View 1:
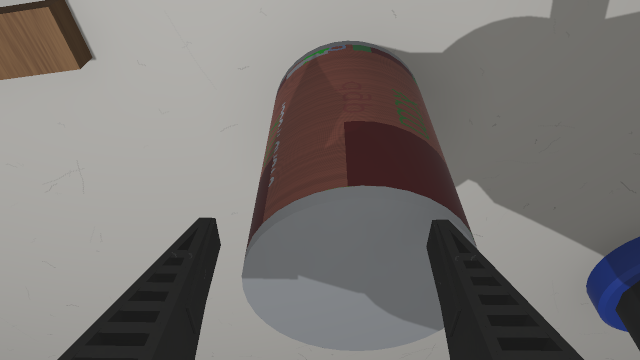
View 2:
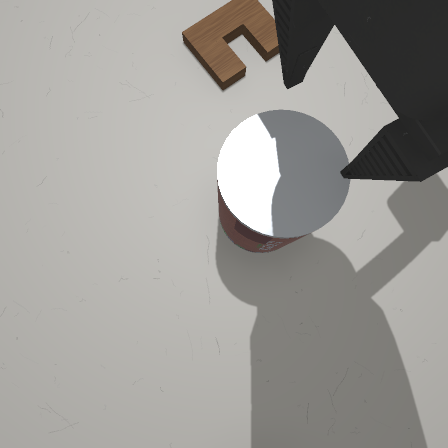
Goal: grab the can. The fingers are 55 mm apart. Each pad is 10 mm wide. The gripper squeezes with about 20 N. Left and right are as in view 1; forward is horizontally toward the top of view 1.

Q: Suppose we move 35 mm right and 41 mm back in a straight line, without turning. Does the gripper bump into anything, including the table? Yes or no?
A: No
